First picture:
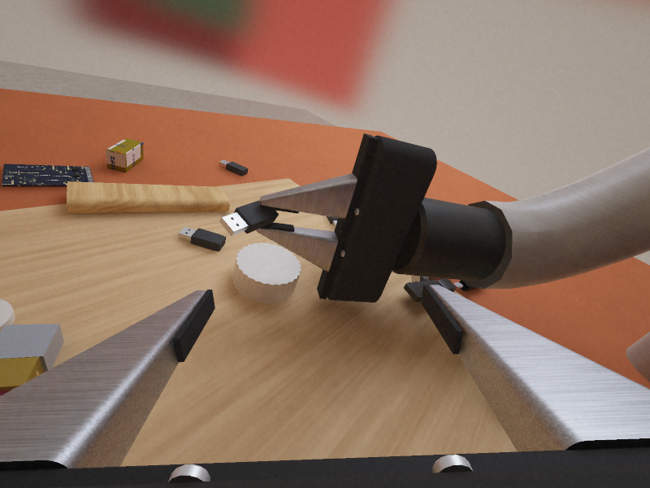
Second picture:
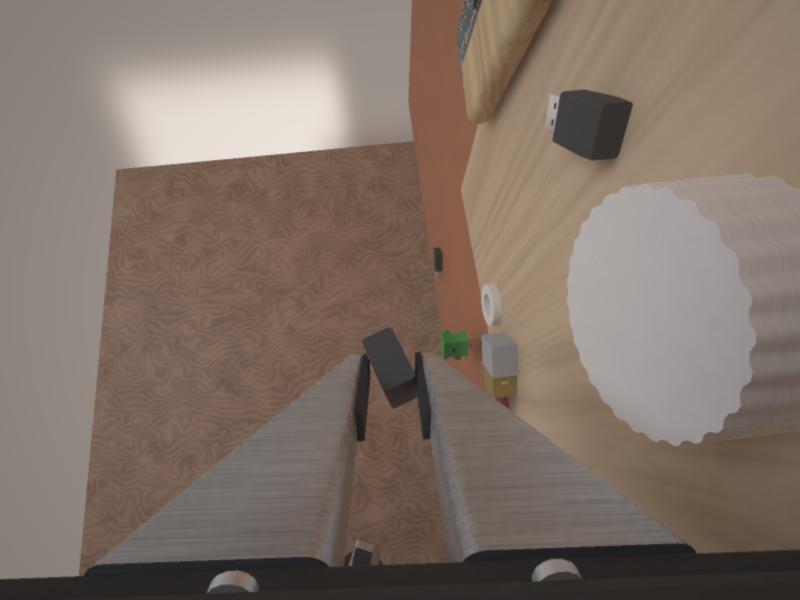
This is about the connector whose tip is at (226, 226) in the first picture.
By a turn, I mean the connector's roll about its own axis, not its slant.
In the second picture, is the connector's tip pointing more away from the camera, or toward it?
away
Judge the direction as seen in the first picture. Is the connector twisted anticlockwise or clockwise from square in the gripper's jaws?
clockwise
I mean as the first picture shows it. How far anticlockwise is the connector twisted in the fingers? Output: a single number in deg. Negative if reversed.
-24
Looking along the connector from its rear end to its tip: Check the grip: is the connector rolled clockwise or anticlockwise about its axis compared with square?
anticlockwise
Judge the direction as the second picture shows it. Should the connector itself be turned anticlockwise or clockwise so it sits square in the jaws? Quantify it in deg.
clockwise, 24°
